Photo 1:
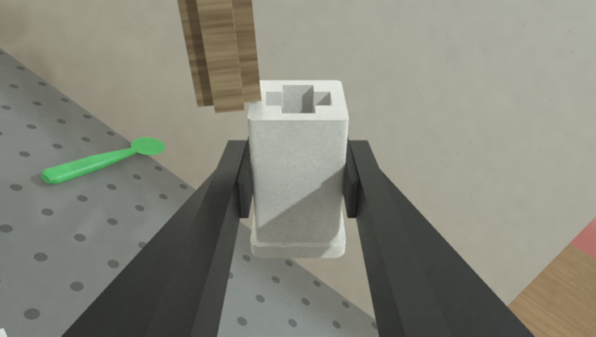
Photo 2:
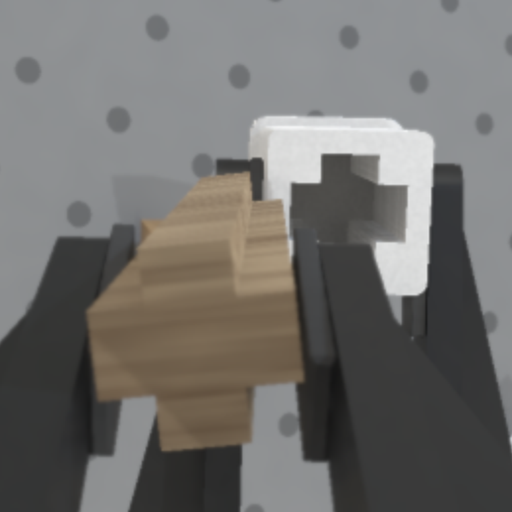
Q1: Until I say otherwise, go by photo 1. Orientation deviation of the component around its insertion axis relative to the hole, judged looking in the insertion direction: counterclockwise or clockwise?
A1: counterclockwise
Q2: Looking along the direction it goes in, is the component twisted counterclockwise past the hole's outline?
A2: Yes.
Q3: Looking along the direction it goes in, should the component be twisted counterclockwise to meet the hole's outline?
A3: No.
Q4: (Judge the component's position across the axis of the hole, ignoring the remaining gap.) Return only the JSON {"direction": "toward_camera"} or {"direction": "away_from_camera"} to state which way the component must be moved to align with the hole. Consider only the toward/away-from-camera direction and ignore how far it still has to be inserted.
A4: {"direction": "away_from_camera"}
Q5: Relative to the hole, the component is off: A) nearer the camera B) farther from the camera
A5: A
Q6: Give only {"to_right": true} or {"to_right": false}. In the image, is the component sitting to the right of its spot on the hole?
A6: {"to_right": false}
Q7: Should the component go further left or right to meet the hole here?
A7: right
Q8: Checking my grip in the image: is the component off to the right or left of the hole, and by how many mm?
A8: Left, 15 mm
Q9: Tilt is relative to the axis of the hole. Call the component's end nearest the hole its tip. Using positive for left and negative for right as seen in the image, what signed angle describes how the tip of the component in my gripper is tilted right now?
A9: -2.5°
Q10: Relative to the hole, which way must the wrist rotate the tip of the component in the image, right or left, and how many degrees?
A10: Left, 2.5 degrees
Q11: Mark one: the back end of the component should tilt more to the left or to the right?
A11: right
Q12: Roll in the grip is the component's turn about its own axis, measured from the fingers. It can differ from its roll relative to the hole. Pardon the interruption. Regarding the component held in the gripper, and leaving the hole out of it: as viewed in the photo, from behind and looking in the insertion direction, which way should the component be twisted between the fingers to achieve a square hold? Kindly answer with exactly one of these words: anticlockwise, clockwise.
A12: clockwise
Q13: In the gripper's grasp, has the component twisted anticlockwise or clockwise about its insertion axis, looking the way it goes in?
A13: Anticlockwise
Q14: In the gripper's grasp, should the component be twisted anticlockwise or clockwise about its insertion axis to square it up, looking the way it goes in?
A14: Clockwise
